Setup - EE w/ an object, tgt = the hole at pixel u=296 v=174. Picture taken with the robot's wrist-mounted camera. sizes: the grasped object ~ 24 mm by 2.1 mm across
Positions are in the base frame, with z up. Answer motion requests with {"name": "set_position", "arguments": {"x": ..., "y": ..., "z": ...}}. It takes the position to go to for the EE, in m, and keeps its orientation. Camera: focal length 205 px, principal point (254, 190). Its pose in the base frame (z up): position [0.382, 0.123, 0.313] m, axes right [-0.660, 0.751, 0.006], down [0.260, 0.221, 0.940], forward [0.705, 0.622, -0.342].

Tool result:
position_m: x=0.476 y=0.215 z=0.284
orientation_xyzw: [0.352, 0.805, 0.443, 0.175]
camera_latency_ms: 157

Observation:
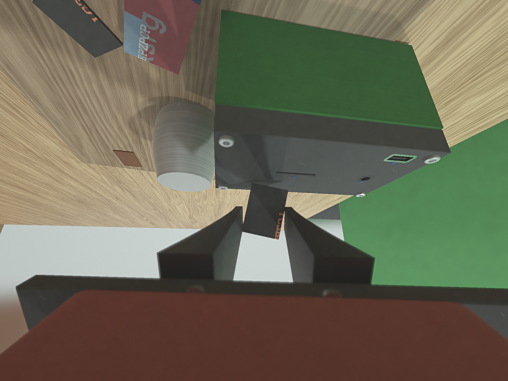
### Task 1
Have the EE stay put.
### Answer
{"name": "set_position", "arguments": {"x": 0.476, "y": 0.215, "z": 0.284}}
